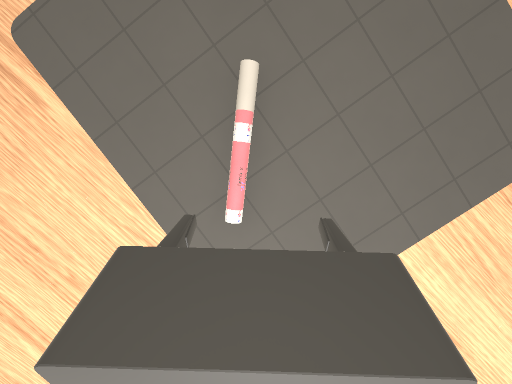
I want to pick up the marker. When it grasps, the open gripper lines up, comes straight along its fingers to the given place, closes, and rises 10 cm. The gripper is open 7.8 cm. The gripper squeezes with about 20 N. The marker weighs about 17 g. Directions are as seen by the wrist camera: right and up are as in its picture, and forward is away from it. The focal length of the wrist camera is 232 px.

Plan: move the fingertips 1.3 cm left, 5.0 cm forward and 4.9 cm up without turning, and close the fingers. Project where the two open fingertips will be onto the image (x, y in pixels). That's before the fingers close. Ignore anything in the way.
[195, 155] and [287, 157]

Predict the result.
The fingers miss it, and close on air.
